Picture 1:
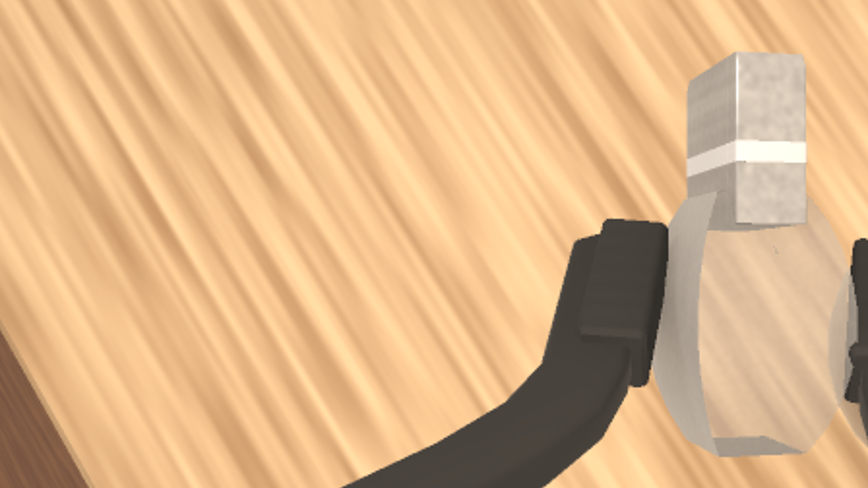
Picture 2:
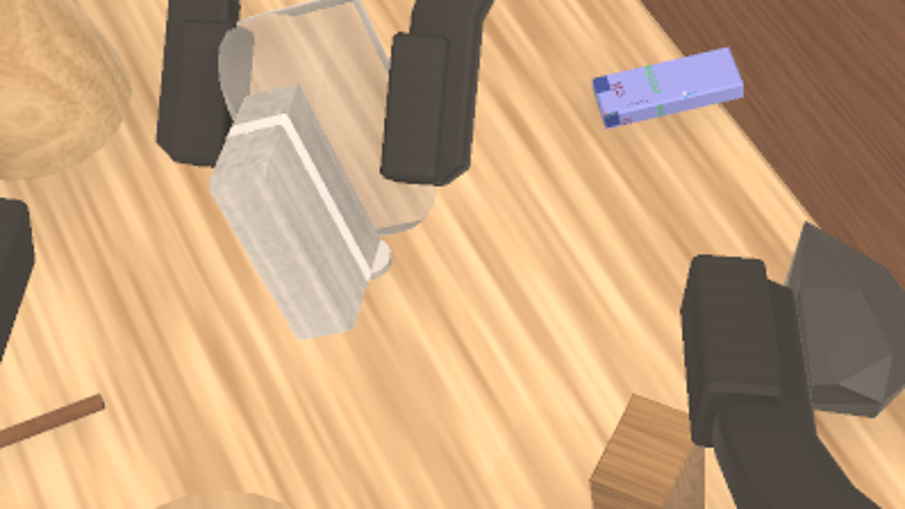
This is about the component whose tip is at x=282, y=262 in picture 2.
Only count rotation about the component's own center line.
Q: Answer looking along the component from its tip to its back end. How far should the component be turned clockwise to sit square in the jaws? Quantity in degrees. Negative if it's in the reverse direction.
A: +16.4
